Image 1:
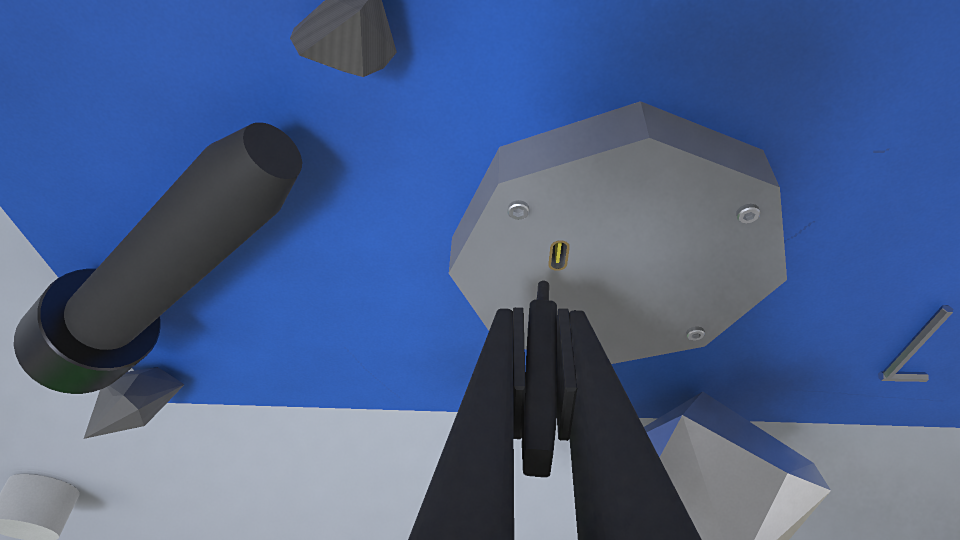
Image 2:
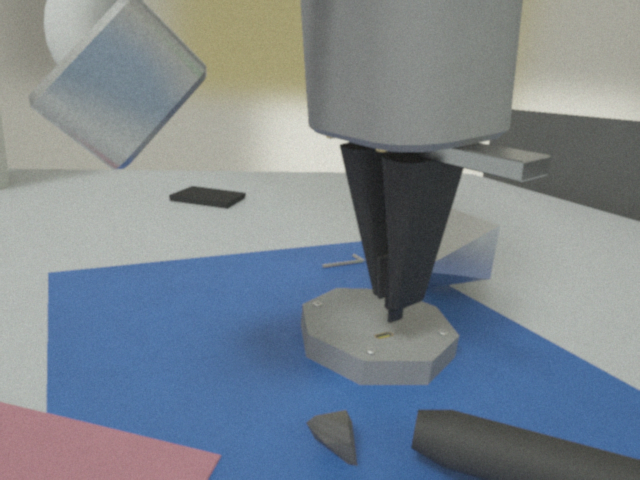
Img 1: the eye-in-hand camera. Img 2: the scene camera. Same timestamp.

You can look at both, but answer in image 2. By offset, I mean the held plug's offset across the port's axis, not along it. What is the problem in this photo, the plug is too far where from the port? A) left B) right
B
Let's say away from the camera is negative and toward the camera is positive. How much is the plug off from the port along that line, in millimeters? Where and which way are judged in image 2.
+1.7 mm
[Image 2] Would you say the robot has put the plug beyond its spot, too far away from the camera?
No
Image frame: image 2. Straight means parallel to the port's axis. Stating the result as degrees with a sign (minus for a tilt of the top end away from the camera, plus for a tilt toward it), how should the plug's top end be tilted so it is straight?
-7°
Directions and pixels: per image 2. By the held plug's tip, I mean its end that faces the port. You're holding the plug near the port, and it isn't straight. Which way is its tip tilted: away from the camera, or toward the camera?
away
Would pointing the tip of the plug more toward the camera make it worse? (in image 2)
No
